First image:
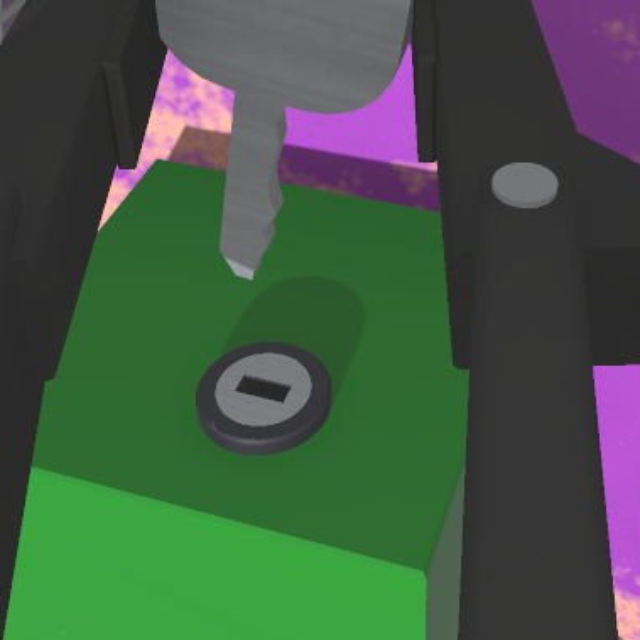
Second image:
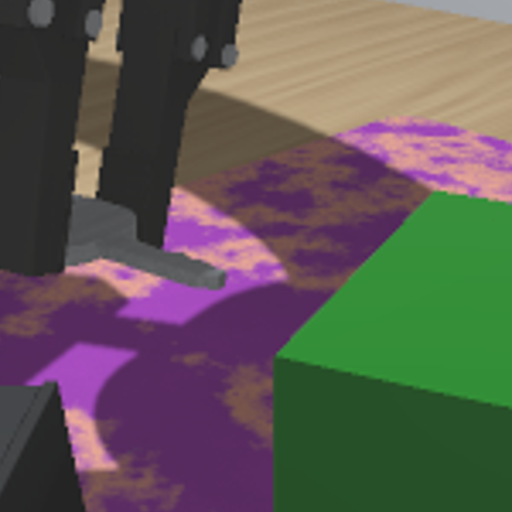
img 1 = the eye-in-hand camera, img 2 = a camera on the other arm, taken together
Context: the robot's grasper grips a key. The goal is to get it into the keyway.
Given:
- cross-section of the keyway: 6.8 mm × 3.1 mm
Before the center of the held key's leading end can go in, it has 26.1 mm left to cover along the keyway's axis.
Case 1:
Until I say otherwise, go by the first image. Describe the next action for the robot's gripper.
Swing the key's back end 9° to the left and 4° away from the viewer, pivoting on its tip. Turn it 3° clockwise, as seen from its back end. Move the key 6.3 mm away from the viewer. Then push it straight in.
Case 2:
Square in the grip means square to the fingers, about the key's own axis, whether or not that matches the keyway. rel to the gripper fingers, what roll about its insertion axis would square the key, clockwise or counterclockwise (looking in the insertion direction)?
counterclockwise
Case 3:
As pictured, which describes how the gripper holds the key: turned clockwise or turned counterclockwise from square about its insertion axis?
It's held turned clockwise from square.
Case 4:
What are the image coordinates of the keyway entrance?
[263, 388]
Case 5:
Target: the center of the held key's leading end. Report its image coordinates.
[248, 269]
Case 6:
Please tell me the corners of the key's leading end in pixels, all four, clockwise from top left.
[244, 259], [260, 264], [251, 280], [235, 275]
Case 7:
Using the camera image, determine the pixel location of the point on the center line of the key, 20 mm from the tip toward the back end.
[264, 133]
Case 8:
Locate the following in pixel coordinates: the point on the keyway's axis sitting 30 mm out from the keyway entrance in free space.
[245, 207]
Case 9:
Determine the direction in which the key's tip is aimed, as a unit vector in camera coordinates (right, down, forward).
[-0.16, 0.81, 0.57]
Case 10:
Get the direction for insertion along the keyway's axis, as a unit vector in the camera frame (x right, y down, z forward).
[0.00, 0.84, 0.54]
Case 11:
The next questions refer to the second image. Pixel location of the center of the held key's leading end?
[222, 280]
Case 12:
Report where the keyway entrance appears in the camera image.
[359, 348]
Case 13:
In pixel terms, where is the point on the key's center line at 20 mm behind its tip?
[133, 252]
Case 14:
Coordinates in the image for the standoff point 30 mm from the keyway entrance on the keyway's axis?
[195, 312]
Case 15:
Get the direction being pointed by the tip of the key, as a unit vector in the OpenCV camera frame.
[0.87, 0.22, -0.44]
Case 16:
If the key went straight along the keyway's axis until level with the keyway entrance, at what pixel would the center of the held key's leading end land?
[366, 310]
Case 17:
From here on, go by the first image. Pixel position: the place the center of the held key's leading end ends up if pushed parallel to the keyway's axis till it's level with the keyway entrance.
[264, 426]
